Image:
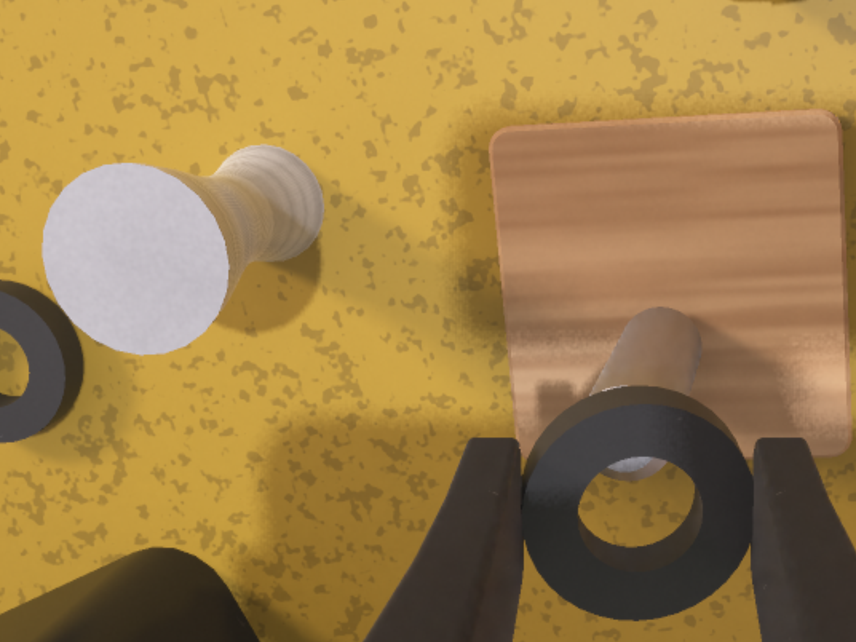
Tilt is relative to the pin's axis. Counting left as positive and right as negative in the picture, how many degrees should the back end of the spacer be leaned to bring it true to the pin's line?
14°

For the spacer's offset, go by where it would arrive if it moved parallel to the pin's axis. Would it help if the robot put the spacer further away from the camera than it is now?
No

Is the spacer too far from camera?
Yes

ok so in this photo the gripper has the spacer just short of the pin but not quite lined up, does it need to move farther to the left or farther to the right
farther to the left

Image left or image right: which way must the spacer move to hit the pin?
Image left
